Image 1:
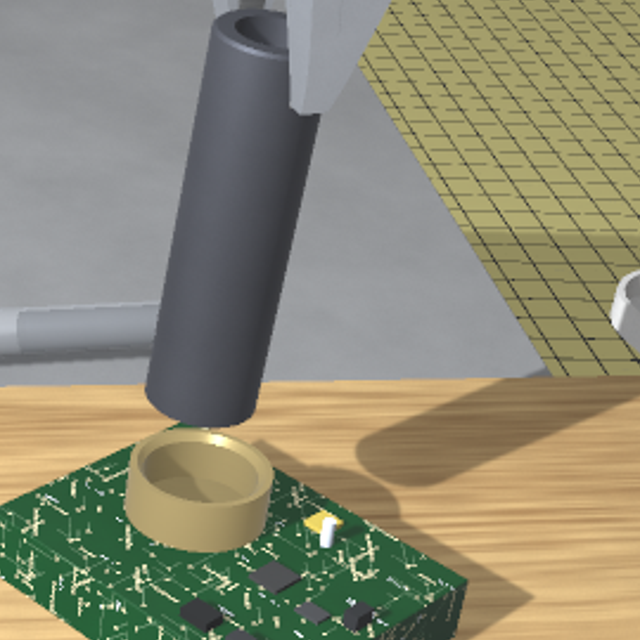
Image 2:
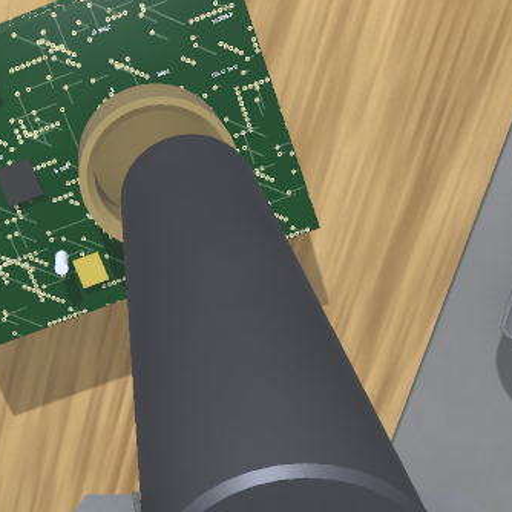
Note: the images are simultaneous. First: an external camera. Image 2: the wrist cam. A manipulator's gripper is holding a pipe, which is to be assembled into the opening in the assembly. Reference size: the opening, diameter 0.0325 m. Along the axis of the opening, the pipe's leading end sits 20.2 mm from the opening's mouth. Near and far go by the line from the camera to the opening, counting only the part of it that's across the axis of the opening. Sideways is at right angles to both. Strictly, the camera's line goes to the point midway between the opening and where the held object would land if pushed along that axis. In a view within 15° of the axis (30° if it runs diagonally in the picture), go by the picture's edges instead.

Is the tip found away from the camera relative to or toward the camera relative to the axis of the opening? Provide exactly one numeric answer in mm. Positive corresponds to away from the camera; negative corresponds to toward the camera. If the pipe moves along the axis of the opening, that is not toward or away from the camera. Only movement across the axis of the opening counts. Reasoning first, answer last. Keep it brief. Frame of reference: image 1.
Image 1: tip at [200, 397], opening at [201, 466]
Image 2: tip at [188, 199], opening at [159, 175]
Let g be the gap along the axis, d the offset away from image 1's camera, and s the offset to the right in image 1
s ≈ -3.2 mm
In image 1 it looks 18.9 mm out along the axis: 0.85 g + 0.53 d = 18.9
In image 2 it looks 4.7 mm across the axis (right is positive): 0.65 d - 0.76 s = 4.7
Solving: g = 20.1 mm, d = 3.5 mm
Final answer: 3.5
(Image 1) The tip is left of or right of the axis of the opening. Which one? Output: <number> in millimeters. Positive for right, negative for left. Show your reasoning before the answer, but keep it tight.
Tip at [200, 397], opening at [201, 466]
Gap along the axis ≈ 20.2 mm
Pushed straight in, it lands at [191, 458]
Its miss has a component of 11.4 px left
Scale that way ≈ 3.58 px/mm
Offset = 11.4 / 3.58 = 3.2 mm
Final answer: -3.2
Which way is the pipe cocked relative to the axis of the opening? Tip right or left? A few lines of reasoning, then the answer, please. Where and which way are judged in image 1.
Tip at [200, 397]
50 mm back along its center line: [233, 236]
If it were straight, that would be at [224, 234]
The difference has a component of 9.3 px right
At about 3.83 px/mm, that's 9.3 / 3.83 = 2.4 mm
Its tail end leans asin(2.4 / 50) = 3° that way, so its tip points left
Final answer: left
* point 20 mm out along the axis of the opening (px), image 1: [210, 405]
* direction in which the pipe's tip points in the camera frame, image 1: [-0.14, 0.82, 0.56]
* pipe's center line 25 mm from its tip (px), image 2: [202, 247]
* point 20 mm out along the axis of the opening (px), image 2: [168, 203]
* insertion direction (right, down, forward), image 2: [-0.02, -0.29, 0.96]
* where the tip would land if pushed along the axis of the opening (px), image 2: [177, 171]
